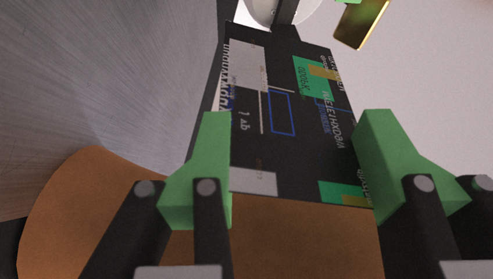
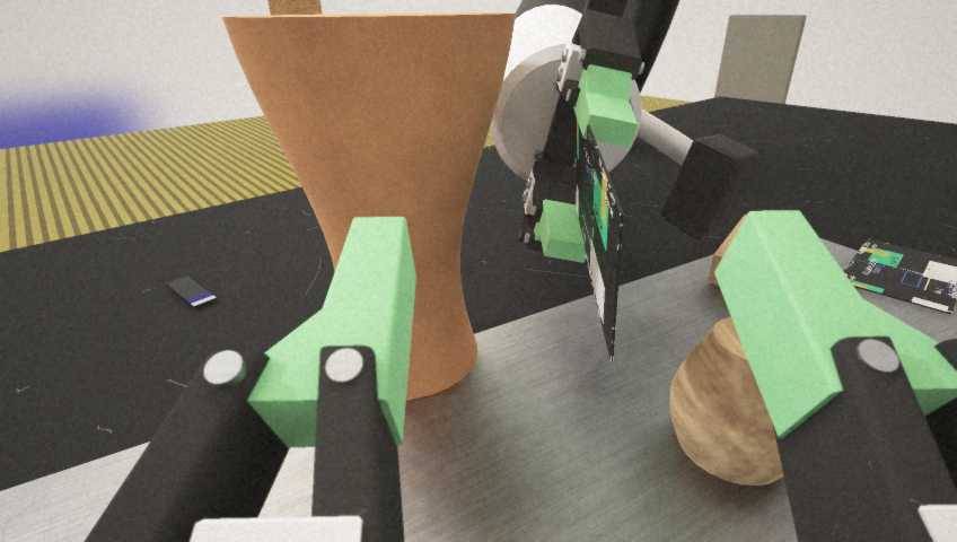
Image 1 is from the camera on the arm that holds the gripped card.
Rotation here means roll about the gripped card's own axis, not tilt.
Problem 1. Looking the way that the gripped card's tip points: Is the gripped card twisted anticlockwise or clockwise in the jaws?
clockwise

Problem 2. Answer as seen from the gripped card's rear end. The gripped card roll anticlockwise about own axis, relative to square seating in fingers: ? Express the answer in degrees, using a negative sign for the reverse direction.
-17

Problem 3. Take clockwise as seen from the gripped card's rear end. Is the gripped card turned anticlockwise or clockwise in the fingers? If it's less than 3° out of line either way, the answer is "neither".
clockwise
